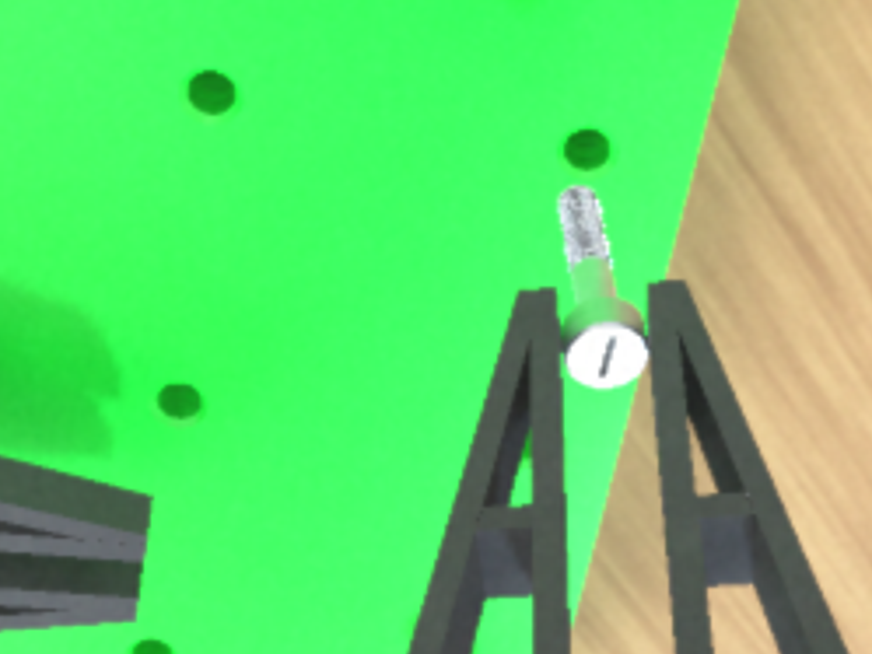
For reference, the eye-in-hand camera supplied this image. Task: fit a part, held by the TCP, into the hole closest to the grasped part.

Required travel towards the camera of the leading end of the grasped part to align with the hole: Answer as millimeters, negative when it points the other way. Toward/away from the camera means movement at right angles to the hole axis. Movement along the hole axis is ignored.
-1.5
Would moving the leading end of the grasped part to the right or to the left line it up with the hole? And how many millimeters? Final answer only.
1.2 mm right
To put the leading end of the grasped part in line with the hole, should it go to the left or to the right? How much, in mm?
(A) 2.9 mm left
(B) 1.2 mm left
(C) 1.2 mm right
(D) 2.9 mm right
C
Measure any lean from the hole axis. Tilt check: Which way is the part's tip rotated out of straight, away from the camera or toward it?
The tip is rotated 7° toward the camera.
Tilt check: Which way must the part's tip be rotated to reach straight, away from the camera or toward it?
The tip must be rotated 7° away from the camera.
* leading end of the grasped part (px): (577, 200)
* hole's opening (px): (587, 152)
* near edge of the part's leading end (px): (575, 184)
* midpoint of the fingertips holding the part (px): (603, 315)
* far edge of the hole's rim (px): (590, 173)
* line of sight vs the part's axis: 37°
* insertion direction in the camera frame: [-0.06, -0.51, 0.86]
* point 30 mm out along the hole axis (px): (618, 369)
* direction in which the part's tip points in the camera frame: [-0.11, -0.61, 0.79]
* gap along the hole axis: 10.0 mm
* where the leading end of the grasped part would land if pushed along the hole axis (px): (570, 137)
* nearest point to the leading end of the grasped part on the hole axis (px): (596, 215)
